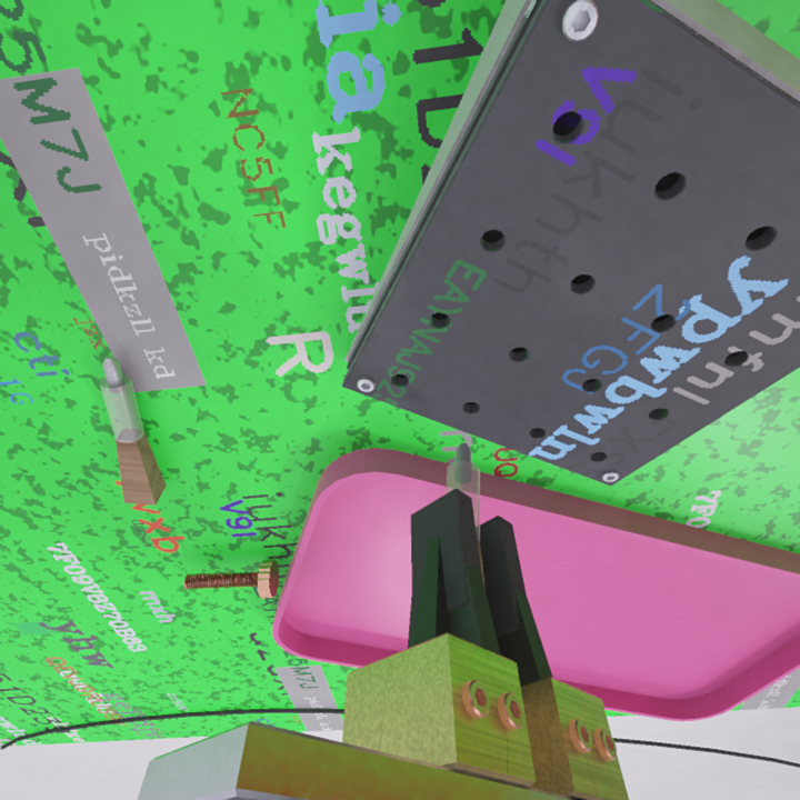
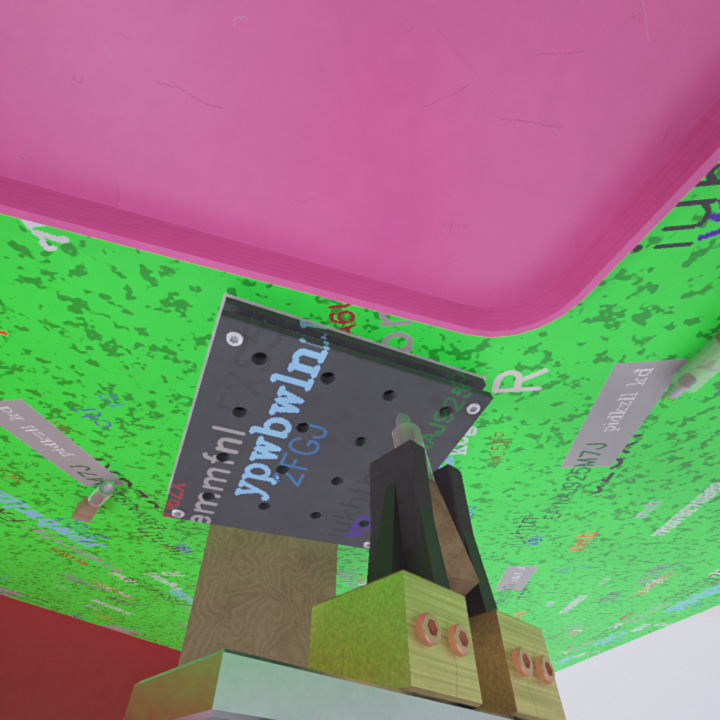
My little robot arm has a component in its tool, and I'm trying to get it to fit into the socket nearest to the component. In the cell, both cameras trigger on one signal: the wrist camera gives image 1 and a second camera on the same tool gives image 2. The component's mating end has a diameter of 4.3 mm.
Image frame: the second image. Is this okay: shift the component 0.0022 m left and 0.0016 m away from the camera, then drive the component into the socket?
Yes. It's already straight, so go ahead.
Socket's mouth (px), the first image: [471, 408]
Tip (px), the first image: [463, 444]
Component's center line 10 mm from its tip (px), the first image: [463, 476]
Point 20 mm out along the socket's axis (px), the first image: [470, 467]
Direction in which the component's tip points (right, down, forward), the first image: [0.10, -0.76, 0.64]
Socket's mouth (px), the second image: [389, 395]
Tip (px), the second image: [401, 414]
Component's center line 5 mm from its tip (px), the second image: [404, 425]
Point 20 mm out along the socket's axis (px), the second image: [399, 439]
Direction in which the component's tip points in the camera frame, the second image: [-0.09, -0.58, 0.81]
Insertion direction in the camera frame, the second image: [-0.09, -0.60, 0.80]
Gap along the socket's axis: 0.0115 m
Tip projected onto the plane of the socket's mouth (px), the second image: [395, 390]
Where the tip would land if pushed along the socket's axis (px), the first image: [464, 412]
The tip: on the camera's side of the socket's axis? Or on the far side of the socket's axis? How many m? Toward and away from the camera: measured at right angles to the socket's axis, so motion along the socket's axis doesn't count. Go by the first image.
0.0019 m to the far side
